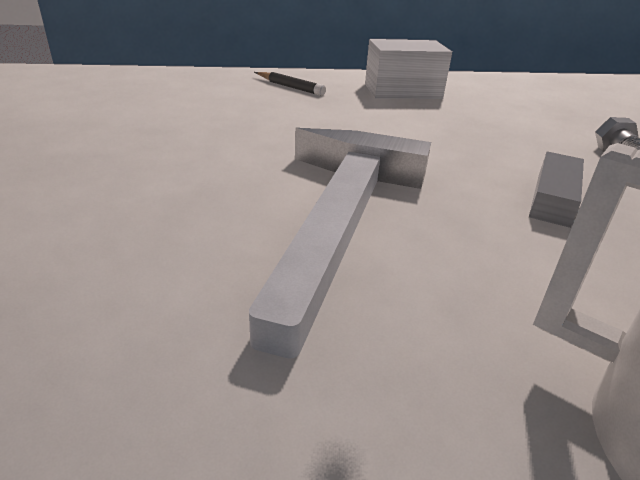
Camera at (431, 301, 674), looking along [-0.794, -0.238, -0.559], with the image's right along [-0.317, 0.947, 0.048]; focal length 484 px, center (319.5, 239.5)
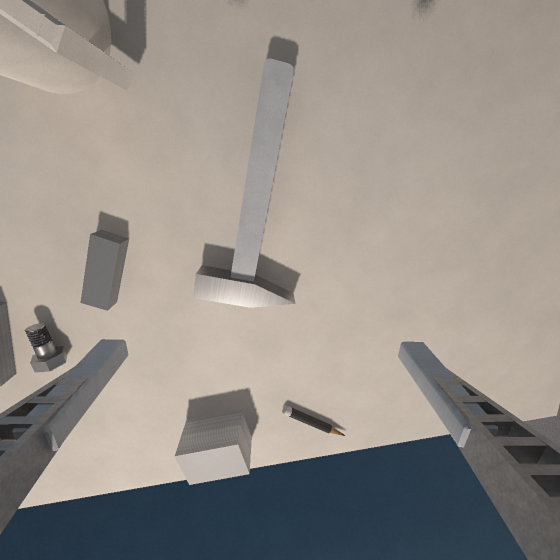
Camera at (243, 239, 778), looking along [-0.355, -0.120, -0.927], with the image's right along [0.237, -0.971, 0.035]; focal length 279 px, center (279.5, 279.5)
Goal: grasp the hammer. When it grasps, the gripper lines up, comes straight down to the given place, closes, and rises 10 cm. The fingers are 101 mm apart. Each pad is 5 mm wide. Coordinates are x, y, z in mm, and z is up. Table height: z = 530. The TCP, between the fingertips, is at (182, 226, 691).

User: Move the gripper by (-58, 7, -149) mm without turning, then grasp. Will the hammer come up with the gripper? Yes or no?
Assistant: No

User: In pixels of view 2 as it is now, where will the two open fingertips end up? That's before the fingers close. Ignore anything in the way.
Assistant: (192, 301) and (300, 303)

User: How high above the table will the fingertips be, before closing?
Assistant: 12 mm

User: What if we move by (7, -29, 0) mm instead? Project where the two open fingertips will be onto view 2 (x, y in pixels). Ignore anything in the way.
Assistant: (210, 345) and (475, 347)

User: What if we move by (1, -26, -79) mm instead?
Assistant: (228, 279) and (384, 282)

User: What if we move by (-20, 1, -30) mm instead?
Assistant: (152, 344) and (355, 345)

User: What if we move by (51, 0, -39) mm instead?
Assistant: (175, 195) and (405, 202)
